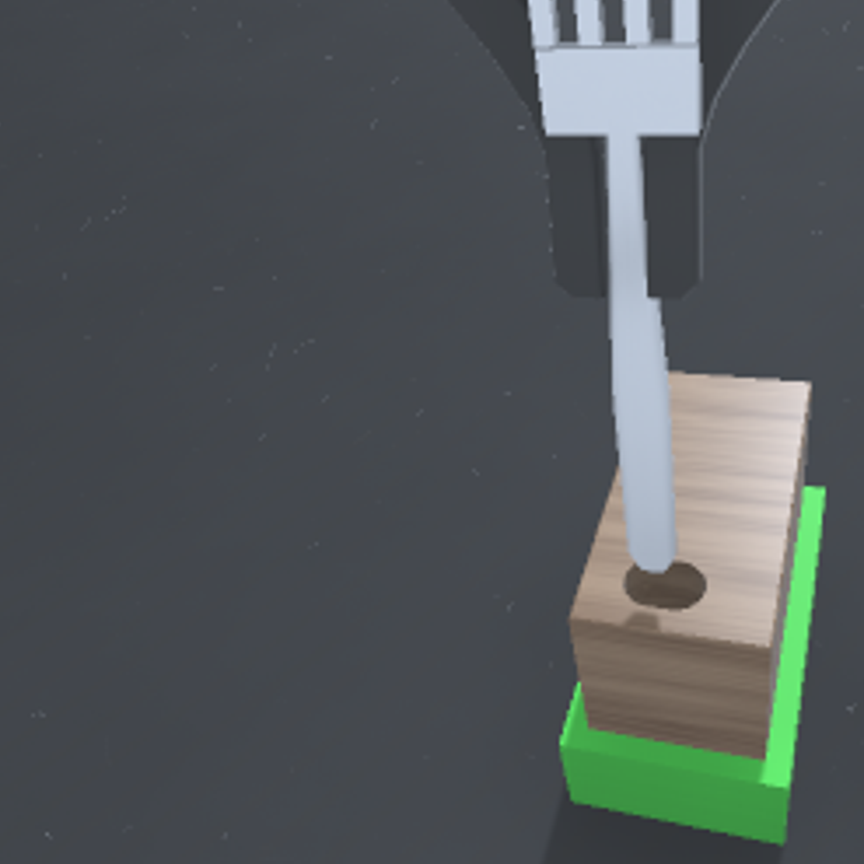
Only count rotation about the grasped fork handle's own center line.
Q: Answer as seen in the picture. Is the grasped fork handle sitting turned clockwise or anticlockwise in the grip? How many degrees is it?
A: 0°
